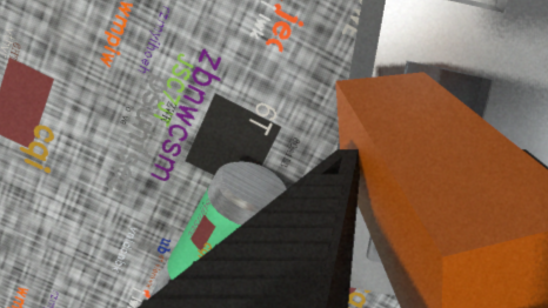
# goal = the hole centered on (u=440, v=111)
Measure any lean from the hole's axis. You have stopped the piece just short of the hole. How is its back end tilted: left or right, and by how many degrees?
Right, 22°

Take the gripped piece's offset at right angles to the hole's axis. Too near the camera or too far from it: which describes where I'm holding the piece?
Too near the camera.

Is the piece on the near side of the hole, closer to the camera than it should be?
Yes

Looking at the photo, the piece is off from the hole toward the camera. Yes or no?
Yes

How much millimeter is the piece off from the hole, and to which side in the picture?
19 mm to the left

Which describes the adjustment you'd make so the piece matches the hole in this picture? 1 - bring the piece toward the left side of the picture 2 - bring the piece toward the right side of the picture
2

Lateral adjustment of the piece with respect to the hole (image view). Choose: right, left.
Right

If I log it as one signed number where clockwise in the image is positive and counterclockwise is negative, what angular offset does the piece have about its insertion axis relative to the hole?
-12°
